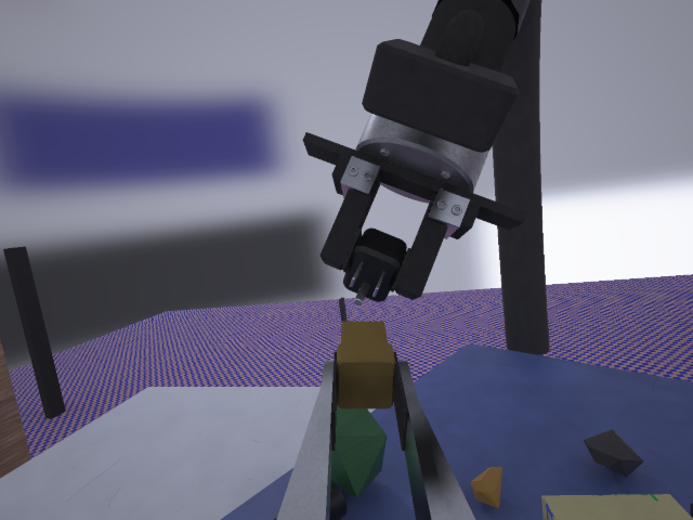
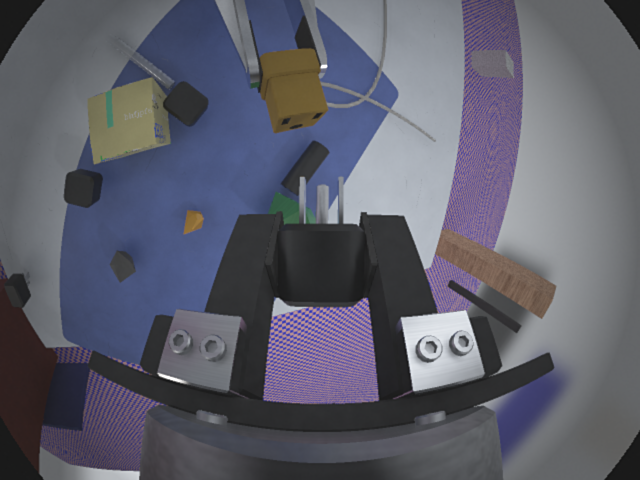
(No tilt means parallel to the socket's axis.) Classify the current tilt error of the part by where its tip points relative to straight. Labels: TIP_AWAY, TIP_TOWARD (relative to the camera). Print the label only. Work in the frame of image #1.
TIP_AWAY
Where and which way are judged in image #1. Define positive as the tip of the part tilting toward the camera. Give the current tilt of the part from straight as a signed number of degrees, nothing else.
-9
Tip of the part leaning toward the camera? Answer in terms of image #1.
No
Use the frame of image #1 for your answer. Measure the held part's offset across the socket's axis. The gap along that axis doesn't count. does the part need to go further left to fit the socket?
yes
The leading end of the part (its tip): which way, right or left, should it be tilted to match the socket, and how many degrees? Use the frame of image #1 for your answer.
Right, 19°
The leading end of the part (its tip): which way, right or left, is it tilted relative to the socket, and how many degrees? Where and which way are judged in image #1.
Left, 19°
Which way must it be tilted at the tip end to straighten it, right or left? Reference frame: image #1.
right
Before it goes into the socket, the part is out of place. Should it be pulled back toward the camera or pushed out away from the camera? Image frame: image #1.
Pushed out
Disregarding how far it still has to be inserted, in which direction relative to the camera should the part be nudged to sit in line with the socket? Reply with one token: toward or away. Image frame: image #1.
away
